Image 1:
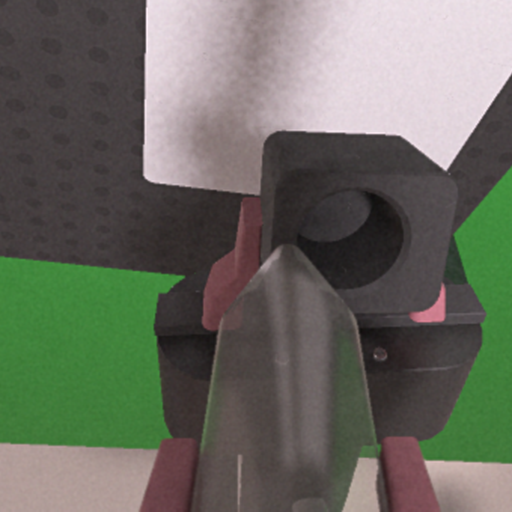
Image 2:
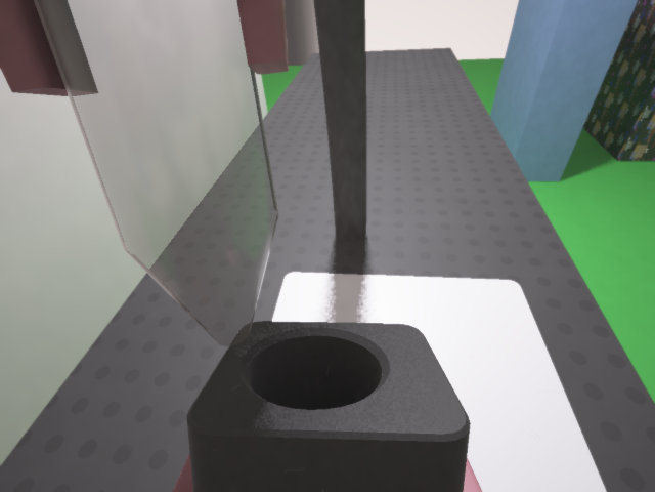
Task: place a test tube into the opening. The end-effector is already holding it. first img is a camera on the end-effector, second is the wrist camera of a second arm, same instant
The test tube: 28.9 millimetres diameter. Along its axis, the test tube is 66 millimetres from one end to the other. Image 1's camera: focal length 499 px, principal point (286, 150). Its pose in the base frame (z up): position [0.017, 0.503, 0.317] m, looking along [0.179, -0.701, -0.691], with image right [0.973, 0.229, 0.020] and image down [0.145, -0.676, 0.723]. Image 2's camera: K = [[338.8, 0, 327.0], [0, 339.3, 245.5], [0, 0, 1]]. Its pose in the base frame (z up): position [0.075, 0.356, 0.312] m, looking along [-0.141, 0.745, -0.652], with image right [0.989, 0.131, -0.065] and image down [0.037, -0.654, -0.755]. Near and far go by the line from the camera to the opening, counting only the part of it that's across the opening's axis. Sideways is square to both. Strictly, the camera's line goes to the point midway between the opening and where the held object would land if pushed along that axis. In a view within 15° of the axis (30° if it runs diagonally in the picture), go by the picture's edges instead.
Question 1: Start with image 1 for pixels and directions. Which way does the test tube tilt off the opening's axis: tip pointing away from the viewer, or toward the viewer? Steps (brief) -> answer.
Tip at (287, 255)
50 mm back along its center line: (289, 451)
If it were straight, that would be at (329, 413)
The difference has a component of 26.2 px away from the viewer
At about 4.75 px/mm, that's 26.2 / 4.75 = 5.5 mm
Its back end leans asin(5.5 / 50) = 6° that way, so its tip points toward the viewer
Final answer: Toward
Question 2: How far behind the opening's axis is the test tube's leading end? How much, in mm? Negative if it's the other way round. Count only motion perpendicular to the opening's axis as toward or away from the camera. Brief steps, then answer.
Image 1: tip at (287, 255), opening at (352, 244)
Image 2: tip at (233, 335), opening at (315, 360)
Let g be the gap along the axis, d the offset away from image 1's camera, and s the offset to the right in image 1
s ≈ -16.7 mm
In image 1 it looks -4.9 mm out along the axis: 0.53 g + 0.84 d + 0.1 s = -4.9
In image 2 it looks 5.3 mm out along the axis: 0.86 g - 0.47 d + 0.18 s = 5.3
Solving: g = 5.6 mm, d = -7.4 mm
Final answer: -7.4
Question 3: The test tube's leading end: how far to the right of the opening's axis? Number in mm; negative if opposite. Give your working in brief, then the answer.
Tip at (287, 255), opening at (352, 244)
Gap along the axis ≈ 5.6 mm
Pushed straight in, it lands at (284, 244)
Its miss has a component of 62.6 px to the left
Scale that way ≈ 3.75 px/mm
Offset = 62.6 / 3.75 = 16.7 mm
Final answer: -16.7
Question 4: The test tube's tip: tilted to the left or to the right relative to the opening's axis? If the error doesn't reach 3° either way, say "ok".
Right
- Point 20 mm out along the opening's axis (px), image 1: (374, 285)
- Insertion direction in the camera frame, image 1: [-0.13, -0.30, 0.94]
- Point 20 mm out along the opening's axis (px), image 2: (315, 275)
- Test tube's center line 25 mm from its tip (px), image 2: (206, 230)
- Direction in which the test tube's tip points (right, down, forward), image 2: [0.11, 0.92, 0.37]
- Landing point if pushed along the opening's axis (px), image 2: (234, 358)
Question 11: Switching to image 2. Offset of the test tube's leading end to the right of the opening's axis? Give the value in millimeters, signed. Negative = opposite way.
-18.0
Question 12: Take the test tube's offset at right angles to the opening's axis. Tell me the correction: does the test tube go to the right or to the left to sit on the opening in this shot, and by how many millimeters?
To the right, 18.0 millimeters
